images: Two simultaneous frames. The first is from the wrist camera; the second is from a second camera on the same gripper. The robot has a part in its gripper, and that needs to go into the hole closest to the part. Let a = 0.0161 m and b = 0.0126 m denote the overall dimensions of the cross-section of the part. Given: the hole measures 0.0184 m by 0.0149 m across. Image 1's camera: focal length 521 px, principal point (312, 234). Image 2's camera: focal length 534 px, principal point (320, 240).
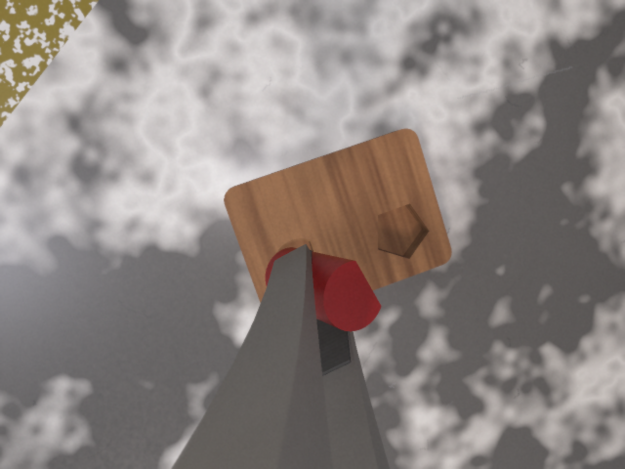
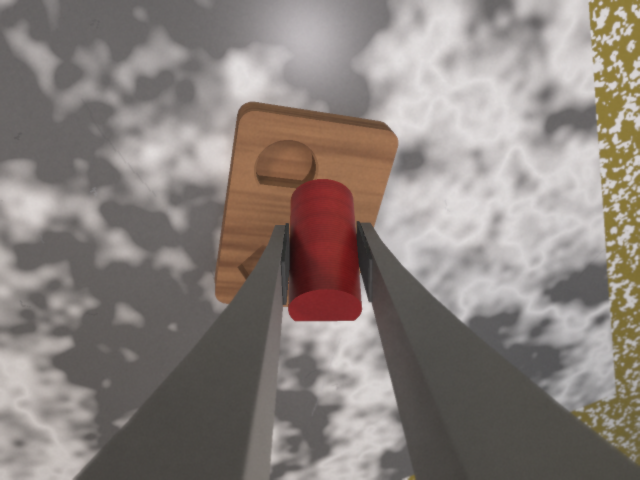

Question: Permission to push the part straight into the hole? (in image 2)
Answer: Not yet. Tilt the part's rear end 14.0° right and 15.3° to the near side, pivoting on its tip. Turn it 13.6° clockwise, as seen from its rear end. Move the part 6 mm left and 2 mm to the far side. Then guide it straight in.
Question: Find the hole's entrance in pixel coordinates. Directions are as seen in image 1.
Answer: (301, 267)
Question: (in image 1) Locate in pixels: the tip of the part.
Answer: (291, 275)
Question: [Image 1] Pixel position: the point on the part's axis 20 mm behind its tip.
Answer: (326, 287)
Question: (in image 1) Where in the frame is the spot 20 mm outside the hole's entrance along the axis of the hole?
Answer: (308, 279)
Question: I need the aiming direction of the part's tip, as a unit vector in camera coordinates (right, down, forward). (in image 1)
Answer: [-0.47, -0.07, 0.88]
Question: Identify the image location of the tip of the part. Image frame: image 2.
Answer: (322, 201)
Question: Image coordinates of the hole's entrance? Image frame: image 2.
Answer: (286, 170)
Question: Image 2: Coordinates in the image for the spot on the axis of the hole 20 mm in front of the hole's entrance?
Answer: (296, 201)
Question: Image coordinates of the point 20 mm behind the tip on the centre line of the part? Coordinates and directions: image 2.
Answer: (323, 264)
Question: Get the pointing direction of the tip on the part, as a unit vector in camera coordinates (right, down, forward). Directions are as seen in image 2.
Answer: [-0.02, -0.77, 0.64]
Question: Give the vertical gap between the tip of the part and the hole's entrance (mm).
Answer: 28 mm
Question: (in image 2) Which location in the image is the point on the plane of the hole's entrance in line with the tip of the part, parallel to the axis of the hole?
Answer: (304, 158)
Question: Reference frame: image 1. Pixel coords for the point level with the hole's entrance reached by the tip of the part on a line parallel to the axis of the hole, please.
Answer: (283, 259)
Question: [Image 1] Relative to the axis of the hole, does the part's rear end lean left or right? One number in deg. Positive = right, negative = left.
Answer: +20.5
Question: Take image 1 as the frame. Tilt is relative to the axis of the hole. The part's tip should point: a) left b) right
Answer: b
